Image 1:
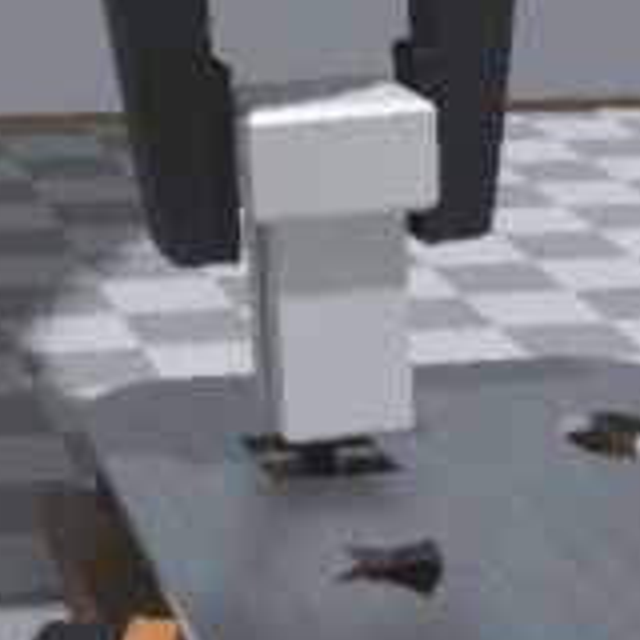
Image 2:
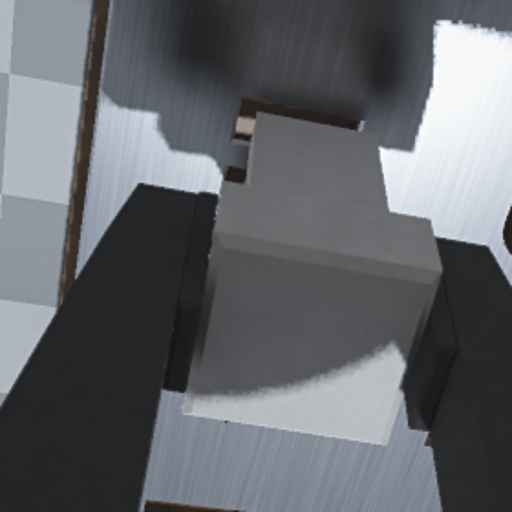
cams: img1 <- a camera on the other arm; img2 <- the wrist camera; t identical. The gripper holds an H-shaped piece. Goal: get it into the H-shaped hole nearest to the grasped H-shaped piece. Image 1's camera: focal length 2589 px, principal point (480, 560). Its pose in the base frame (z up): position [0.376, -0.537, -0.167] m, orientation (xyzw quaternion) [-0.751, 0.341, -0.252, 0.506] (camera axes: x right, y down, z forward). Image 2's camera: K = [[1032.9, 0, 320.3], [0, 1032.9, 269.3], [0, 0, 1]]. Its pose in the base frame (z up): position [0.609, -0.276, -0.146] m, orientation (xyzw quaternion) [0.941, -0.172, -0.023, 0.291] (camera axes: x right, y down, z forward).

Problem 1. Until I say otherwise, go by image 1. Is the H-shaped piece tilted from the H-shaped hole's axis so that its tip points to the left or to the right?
right

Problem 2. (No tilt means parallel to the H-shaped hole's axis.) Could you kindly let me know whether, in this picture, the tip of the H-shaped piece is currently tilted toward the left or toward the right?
The tip is tilted toward the right.

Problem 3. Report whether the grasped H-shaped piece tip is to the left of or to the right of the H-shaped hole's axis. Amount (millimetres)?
1.5 mm right

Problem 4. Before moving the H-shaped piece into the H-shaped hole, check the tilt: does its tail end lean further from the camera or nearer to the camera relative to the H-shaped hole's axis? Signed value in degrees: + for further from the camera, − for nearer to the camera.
2

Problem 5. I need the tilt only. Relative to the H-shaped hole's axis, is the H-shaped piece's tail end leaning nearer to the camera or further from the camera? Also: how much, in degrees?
2° further

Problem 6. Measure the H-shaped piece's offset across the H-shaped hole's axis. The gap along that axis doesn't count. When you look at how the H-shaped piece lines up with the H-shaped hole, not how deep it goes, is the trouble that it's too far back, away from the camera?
Yes

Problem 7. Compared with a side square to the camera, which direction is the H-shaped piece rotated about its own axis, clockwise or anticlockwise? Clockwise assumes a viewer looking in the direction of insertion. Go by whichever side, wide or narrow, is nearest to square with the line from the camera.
anticlockwise
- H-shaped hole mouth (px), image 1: (320, 454)
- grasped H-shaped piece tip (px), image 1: (333, 421)
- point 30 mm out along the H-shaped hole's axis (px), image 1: (323, 206)
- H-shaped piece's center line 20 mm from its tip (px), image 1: (325, 256)
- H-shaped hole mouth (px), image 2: (289, 164)
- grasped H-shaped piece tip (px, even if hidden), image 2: (305, 174)
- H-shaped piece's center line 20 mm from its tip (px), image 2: (305, 252)
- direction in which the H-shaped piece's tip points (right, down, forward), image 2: [-0.02, -0.51, 0.86]
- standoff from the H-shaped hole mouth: 3.7 mm
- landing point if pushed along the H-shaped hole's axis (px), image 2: (303, 161)
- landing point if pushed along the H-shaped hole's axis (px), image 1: (333, 450)

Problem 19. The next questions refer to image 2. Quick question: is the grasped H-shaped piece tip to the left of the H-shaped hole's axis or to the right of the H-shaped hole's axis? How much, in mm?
2.0 mm right
